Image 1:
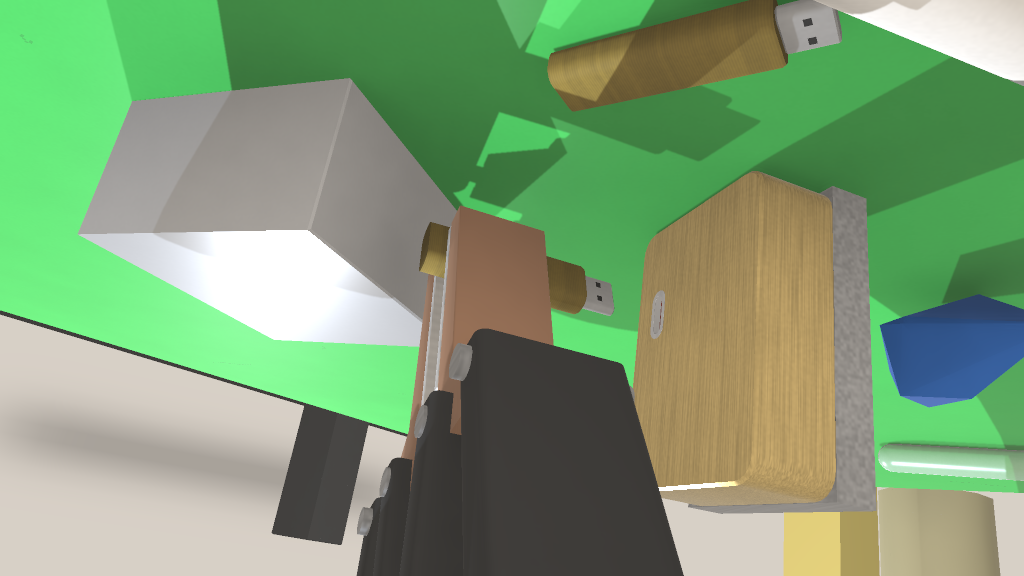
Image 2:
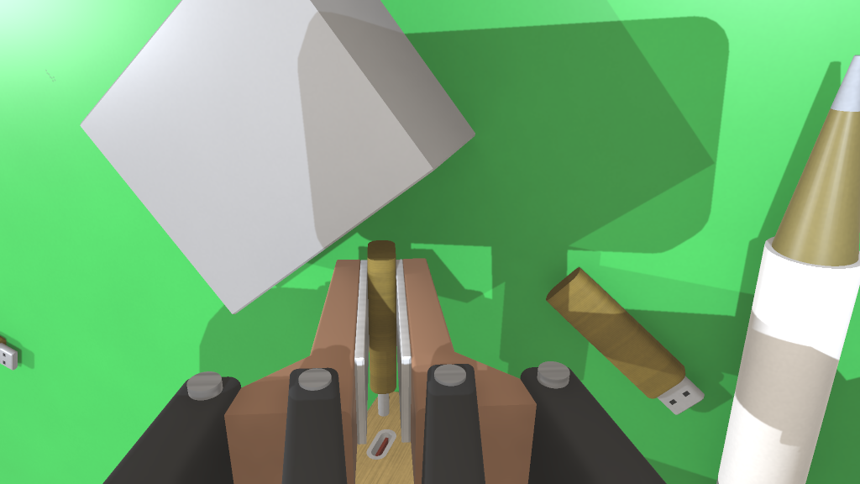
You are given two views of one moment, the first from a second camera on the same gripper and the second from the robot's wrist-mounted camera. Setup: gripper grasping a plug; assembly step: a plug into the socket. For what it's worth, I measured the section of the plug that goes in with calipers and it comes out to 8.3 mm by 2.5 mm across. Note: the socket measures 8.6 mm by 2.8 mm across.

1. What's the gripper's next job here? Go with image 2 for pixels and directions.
Twist the plug 23° clockwise, as seen from its rear end. Move the plug 0.6 mm left. Then push it straight in.
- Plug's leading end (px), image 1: (610,299)
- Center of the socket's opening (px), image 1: (657,314)
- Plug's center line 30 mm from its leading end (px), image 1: (472,259)
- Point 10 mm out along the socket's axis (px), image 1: (615,302)
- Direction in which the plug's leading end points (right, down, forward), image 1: [0.92, 0.26, 0.28]
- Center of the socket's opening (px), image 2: (381,444)
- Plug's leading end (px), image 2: (383,405)
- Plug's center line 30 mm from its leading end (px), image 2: (382,291)
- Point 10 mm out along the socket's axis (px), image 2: (381,410)
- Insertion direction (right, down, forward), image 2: [-0.02, 0.92, 0.39]
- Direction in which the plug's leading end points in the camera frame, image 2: [-0.02, 0.92, 0.39]
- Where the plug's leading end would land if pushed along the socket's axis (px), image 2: (384,444)
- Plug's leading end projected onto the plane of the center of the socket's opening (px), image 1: (659,313)
